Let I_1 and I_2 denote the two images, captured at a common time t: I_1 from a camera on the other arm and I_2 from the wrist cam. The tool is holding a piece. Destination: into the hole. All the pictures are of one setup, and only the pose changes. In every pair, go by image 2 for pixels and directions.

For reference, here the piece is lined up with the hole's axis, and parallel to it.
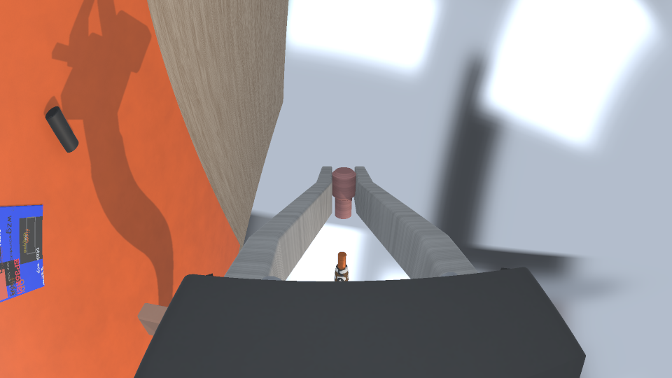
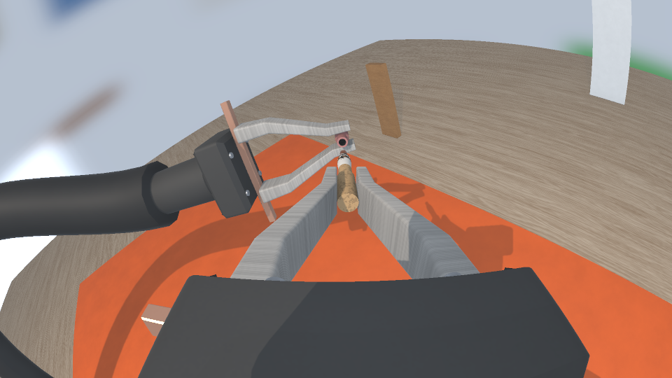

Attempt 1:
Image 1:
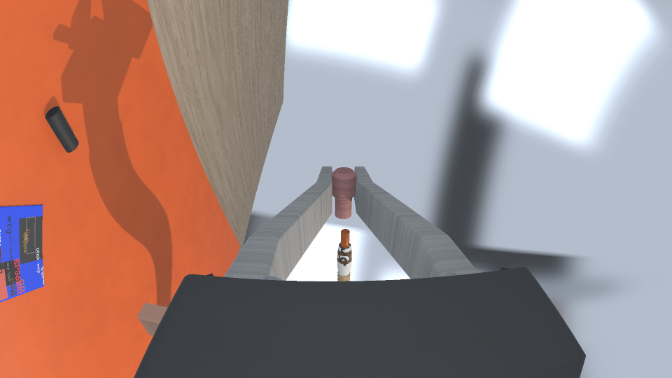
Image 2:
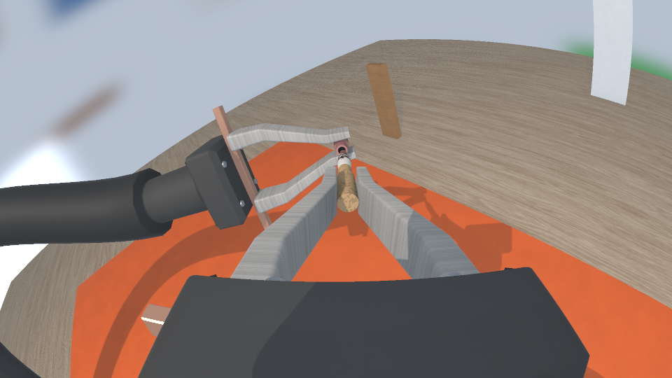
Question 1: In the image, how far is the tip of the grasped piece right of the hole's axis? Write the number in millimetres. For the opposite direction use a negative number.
1
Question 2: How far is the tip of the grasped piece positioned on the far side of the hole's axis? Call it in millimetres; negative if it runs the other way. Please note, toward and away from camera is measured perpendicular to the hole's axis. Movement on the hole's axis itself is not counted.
-2
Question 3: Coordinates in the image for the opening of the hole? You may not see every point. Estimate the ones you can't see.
[341, 150]
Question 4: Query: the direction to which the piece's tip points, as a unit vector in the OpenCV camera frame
[0.00, -0.44, 0.90]
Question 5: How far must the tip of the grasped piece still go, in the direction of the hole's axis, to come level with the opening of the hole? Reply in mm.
11 mm

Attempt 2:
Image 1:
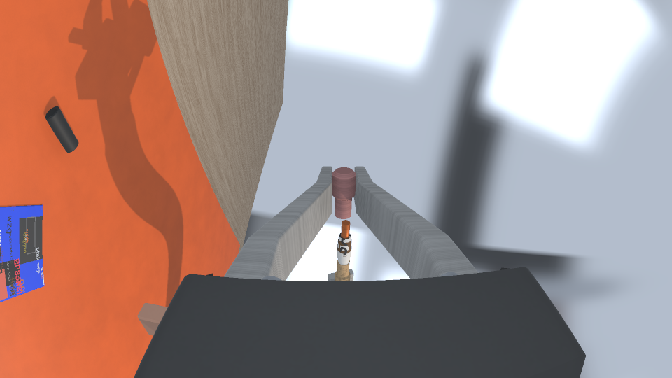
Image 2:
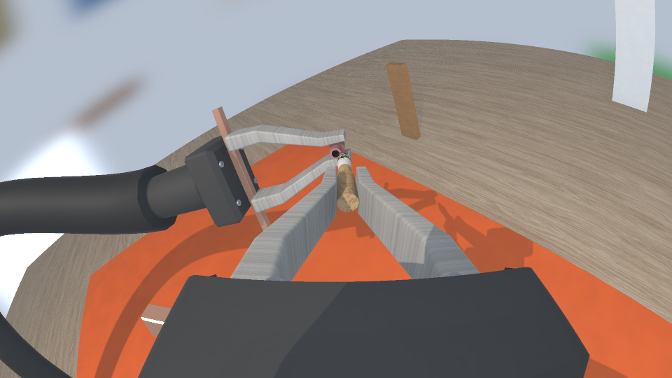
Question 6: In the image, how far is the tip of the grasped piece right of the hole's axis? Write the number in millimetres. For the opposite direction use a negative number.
5
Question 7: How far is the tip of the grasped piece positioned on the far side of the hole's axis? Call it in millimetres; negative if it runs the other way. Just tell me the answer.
-5
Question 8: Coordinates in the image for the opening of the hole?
[335, 153]
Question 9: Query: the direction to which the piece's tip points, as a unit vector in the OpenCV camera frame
[0.00, -0.44, 0.90]
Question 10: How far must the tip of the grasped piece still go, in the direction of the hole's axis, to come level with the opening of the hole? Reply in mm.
9 mm

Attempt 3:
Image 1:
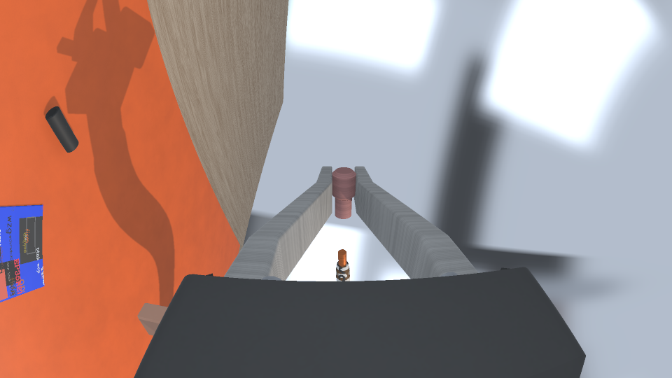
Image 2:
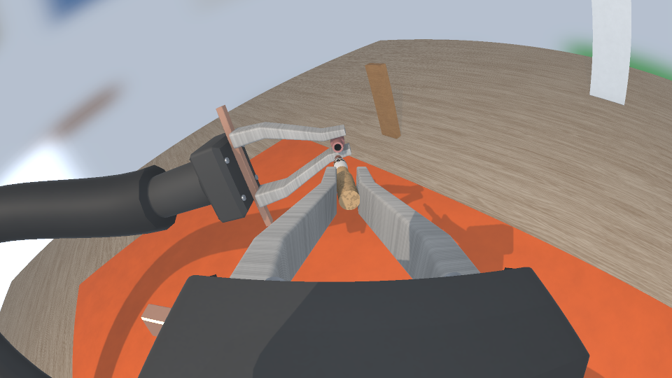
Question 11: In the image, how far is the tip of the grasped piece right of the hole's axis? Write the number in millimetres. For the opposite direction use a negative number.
0
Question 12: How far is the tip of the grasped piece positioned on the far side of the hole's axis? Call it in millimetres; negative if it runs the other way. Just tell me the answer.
0
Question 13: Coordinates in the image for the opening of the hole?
[337, 147]
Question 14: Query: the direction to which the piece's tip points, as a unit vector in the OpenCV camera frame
[-0.06, -0.37, 0.93]
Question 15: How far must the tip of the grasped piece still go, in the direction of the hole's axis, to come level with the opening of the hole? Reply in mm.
24 mm

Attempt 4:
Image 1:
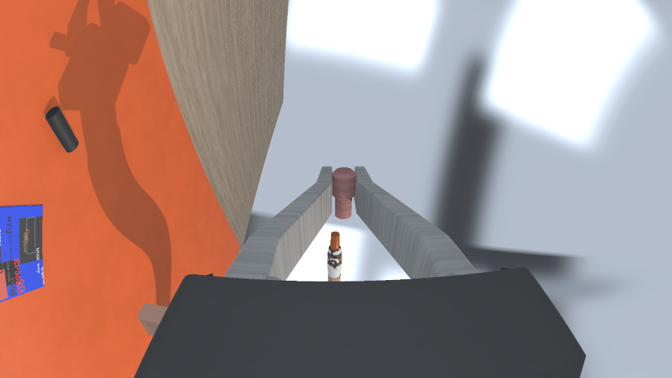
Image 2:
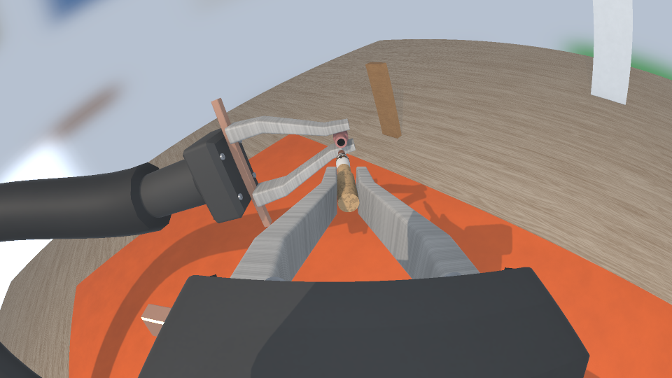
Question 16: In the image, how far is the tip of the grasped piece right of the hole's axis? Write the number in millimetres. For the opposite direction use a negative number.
0
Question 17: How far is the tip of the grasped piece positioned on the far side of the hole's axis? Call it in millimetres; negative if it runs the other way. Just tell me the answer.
4
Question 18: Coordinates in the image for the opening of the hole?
[341, 142]
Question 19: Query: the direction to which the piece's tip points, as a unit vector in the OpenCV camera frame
[-0.02, -0.44, 0.90]
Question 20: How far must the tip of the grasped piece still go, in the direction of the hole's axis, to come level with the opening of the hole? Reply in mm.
11 mm

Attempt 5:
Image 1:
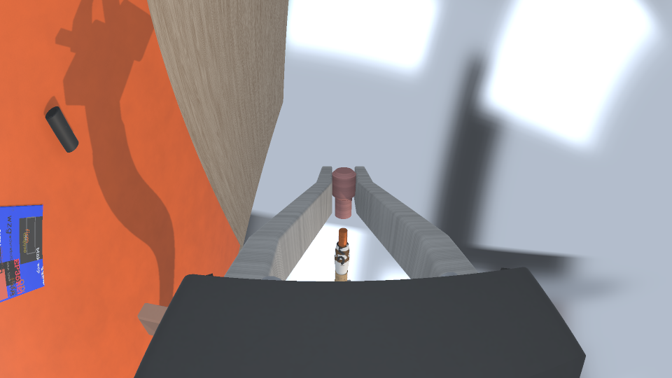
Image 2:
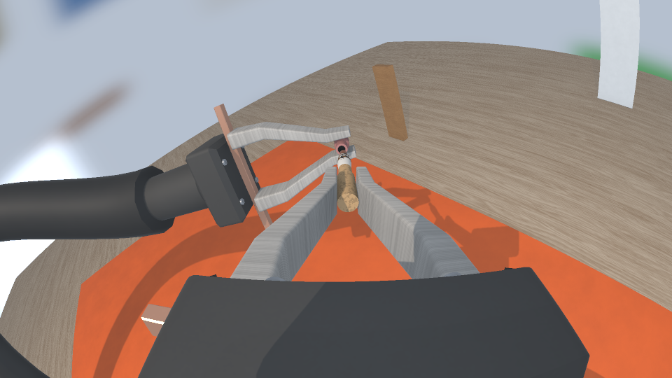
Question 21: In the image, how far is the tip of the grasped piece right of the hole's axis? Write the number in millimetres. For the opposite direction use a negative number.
1
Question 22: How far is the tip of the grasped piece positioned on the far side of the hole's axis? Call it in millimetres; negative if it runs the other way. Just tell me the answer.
-1
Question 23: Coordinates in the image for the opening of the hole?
[341, 149]
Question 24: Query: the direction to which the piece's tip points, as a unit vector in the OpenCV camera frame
[0.00, -0.44, 0.90]
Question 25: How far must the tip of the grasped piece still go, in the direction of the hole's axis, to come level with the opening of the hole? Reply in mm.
11 mm
